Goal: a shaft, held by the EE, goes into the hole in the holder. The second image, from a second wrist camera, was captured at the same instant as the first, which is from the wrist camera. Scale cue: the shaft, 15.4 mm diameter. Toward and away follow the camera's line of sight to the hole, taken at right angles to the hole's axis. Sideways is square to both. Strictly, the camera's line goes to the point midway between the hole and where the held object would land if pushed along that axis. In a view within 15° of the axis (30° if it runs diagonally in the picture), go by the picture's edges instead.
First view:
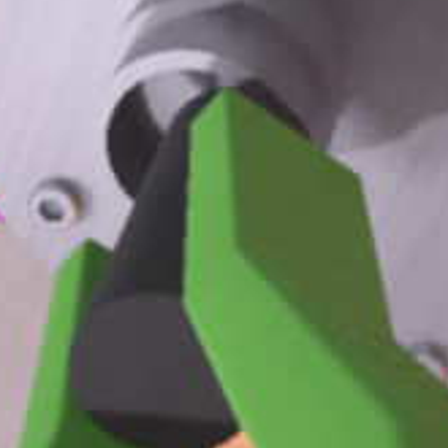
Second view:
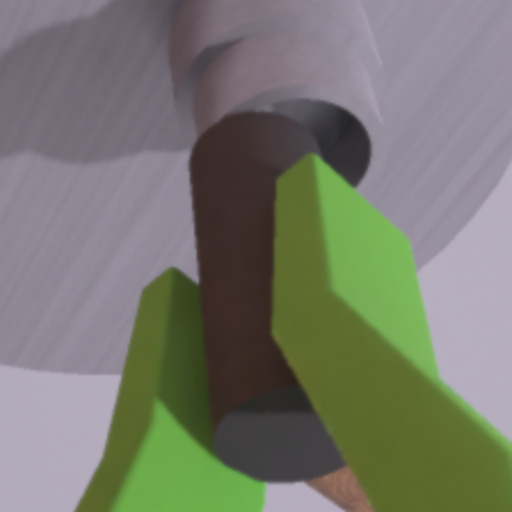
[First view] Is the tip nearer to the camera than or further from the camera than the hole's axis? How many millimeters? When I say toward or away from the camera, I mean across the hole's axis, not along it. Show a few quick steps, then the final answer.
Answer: The first view: tip at [239, 156], hole at [193, 152]
The second view: tip at [255, 163], hole at [295, 160]
Let g be the gap along the axis, d the offset away from the first view's camera, and s the offset to the right in the first view
s ≈ 4.4 mm
In the first view it looks -1.7 mm out along the axis: 0.47 g + 0.88 d - 0.03 s = -1.7
In the second view it looks -0.6 mm out along the axis: 0.67 g - 0.58 d - 0.47 s = -0.6
Solving: g = 0.4 mm, d = -2.0 mm
So: 2.0 mm nearer

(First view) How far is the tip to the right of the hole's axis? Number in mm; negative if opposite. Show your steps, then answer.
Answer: Tip at [239, 156], hole at [193, 152]
Gap along the axis ≈ 0.4 mm
Pushed straight in, it lands at [240, 154]
Its miss has a component of 43.6 px to the right
Scale that way ≈ 9.85 px/mm
Offset = 43.6 / 9.85 = 4.4 mm
So: 4.4

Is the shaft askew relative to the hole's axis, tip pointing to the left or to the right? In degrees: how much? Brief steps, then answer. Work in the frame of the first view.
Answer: Tip at [239, 156]
30 mm back along its center line: [186, 310]
If it were straight, that would be at [174, 308]
The difference has a component of 12.3 px to the right
At about 11.91 px/mm, that's 12.3 / 11.91 = 1.0 mm
Its rear end leans asin(1.0 / 30) = 2° that way, so its tip points to the left
So: 2 degrees left
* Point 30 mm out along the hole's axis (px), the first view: [119, 302]
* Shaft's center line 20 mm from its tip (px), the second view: [272, 286]
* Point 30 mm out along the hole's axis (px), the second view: [339, 352]
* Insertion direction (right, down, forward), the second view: [-0.19, -0.74, 0.65]
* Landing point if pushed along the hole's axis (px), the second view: [254, 161]

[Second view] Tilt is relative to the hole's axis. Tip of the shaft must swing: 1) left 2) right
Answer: 1

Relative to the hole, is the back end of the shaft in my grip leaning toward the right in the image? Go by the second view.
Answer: No
